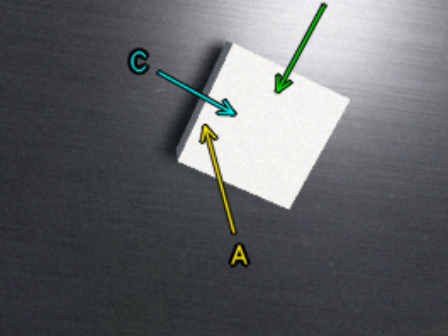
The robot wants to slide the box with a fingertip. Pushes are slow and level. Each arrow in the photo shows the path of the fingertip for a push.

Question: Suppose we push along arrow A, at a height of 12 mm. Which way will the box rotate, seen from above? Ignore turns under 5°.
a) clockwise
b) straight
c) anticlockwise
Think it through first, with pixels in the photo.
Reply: The push goes from (233, 232) to (205, 126).
In the photo, it goes mostly up.
The center of mass is at (258, 125).
The push's line passes left of the center of mass.
Pushing up, left of the center of mass, turns it clockwise.
Answer: a
